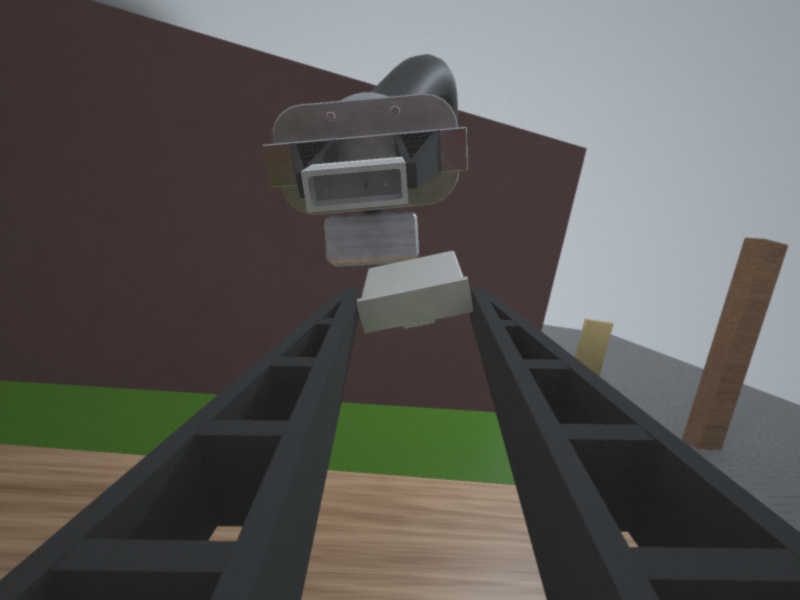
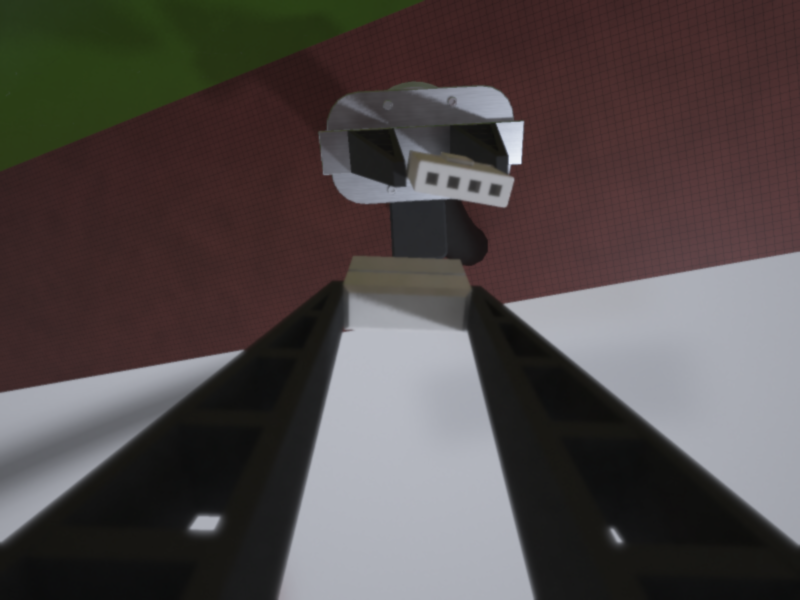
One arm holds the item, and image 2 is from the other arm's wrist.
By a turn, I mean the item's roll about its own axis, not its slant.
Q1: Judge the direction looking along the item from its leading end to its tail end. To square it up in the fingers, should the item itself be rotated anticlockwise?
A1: yes
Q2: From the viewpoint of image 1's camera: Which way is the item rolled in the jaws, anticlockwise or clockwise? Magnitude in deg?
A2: 13° anticlockwise
